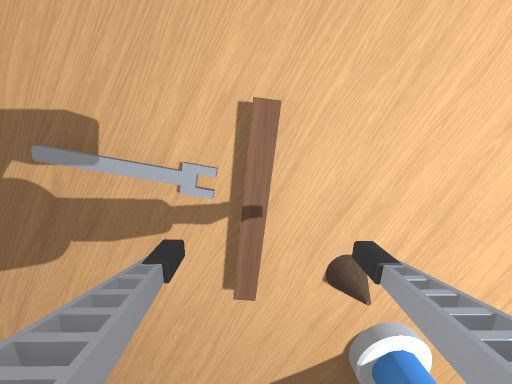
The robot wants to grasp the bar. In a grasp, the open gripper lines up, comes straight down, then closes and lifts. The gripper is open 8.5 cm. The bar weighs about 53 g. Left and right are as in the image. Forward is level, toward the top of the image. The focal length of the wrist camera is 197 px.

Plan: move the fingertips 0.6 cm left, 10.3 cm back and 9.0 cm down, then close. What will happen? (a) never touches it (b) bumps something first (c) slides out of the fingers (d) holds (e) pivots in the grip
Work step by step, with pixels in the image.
Open fingertips: (215, 292) and (294, 292)
Their height above the table: 0.9 cm
Way in: clear.
The fingers overlap it by 1.1 cm from their tips.
Width at the pads: 2.2 cm
Once gripped, the pads press on it head-on.
Weight: about 53 g
Center of mass: (254, 208), 9.5 cm horizontally from the middle of where it's gripped
The pads can hold that.
Answer: d
